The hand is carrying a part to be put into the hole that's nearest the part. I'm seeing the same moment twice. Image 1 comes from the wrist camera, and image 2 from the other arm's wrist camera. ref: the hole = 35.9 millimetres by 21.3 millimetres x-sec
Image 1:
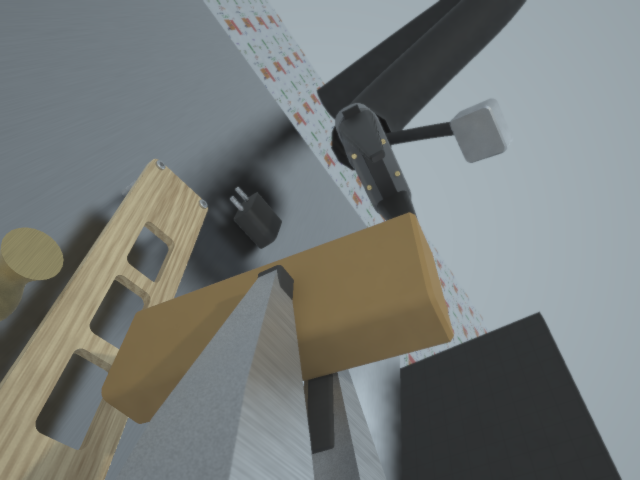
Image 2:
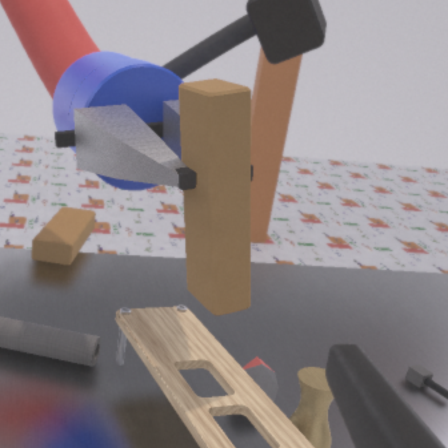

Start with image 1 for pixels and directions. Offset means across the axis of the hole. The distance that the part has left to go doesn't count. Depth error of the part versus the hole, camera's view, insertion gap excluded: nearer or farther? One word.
nearer
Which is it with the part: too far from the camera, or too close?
Too close to the camera, 6.4 mm.
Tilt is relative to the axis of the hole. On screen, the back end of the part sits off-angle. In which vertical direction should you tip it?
Up
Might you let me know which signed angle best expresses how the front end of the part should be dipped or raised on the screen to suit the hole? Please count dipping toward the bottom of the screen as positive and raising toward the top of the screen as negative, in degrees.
+9°
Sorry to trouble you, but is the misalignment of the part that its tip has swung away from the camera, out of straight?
No
